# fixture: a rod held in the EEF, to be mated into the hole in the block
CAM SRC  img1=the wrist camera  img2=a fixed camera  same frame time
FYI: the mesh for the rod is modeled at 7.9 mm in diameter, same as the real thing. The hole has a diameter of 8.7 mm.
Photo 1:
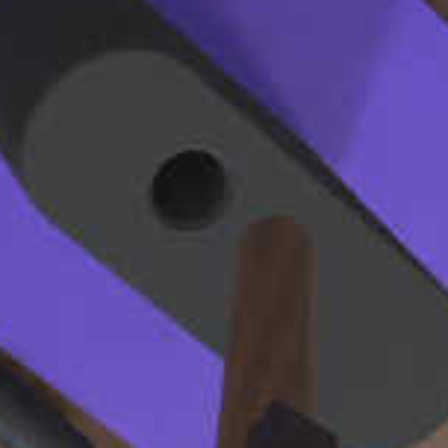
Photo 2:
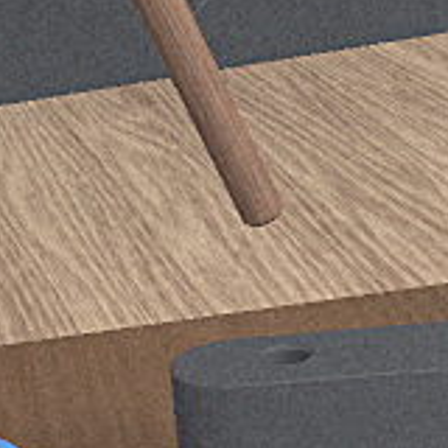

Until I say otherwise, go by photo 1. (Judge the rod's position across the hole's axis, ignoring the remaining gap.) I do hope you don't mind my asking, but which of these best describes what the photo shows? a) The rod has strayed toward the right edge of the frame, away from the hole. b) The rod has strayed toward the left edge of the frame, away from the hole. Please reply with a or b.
a
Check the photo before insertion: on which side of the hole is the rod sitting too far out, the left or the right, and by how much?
The right, 1.1 mm
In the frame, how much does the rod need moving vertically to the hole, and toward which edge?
3.3 mm, toward the bottom edge
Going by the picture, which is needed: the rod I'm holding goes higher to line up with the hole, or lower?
lower
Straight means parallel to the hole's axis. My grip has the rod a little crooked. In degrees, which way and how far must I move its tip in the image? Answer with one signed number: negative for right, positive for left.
20°
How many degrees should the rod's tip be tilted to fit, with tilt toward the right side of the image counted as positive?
-20°
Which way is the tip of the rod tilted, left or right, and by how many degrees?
Right, 20 degrees
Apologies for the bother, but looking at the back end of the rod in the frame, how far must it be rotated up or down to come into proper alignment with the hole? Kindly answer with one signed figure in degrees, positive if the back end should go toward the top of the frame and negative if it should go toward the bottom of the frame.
-8°
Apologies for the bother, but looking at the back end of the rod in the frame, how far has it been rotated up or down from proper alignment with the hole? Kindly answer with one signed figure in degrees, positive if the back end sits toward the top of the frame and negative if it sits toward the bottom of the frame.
+8°
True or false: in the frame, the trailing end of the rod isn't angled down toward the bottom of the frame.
True
